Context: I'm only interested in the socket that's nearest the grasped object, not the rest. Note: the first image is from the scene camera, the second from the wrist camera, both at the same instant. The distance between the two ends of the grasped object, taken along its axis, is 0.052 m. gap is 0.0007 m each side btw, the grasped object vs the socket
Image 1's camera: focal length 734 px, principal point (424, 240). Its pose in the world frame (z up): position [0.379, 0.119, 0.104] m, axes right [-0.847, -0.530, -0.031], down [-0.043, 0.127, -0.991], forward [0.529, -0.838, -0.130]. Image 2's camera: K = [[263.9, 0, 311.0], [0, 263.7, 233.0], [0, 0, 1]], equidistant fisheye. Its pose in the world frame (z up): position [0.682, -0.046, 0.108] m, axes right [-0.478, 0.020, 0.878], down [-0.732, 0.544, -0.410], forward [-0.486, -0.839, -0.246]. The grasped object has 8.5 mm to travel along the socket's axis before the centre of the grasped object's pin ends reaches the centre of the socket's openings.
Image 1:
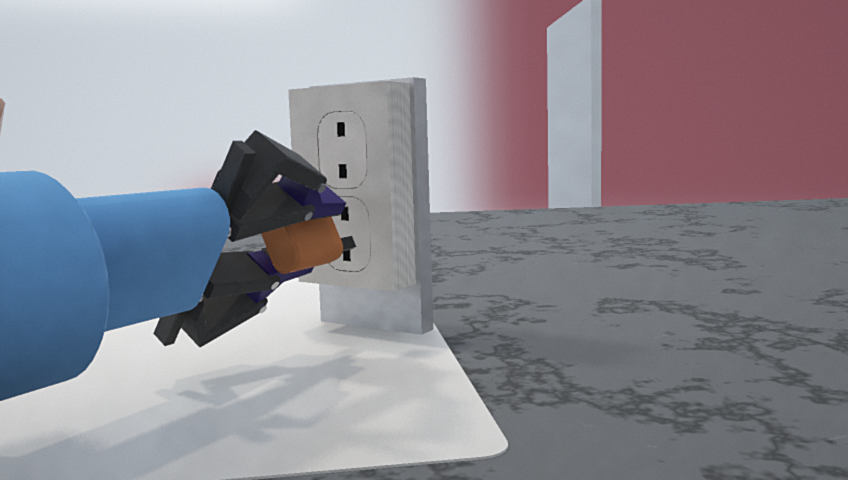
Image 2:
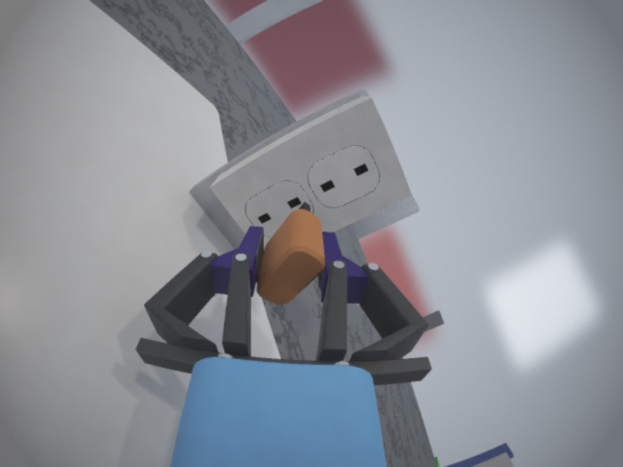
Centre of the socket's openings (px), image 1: (345, 234)
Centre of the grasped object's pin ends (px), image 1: (344, 223)
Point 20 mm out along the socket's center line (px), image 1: (321, 238)
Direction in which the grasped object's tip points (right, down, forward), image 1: [0.53, -0.13, 0.84]
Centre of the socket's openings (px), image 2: (279, 210)
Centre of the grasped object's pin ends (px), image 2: (293, 220)
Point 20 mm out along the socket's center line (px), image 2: (276, 227)
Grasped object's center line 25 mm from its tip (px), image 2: (291, 244)
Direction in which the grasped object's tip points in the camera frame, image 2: [-0.02, -0.54, 0.84]
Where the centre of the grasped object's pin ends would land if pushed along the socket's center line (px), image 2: (293, 213)
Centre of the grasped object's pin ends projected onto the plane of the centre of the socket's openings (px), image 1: (354, 221)
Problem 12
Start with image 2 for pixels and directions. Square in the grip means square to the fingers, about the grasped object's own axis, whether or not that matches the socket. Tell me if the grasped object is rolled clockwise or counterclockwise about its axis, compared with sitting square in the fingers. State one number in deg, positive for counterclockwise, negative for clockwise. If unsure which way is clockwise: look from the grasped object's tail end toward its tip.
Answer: -31
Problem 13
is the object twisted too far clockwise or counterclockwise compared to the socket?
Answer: counterclockwise
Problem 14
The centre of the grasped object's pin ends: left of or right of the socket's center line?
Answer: Right
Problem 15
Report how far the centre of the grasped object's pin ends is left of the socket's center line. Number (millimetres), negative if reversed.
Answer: -9.3
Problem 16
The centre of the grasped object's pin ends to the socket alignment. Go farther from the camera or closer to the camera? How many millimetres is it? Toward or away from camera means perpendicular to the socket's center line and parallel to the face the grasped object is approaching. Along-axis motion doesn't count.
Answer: 0.6 mm closer
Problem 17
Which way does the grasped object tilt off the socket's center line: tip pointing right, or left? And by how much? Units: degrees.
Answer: 0°
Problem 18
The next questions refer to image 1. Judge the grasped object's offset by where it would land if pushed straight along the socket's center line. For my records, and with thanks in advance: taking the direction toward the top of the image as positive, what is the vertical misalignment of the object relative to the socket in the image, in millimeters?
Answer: +5.8 mm
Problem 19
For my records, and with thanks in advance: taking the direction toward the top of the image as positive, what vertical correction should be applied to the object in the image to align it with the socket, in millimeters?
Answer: -5.8 mm
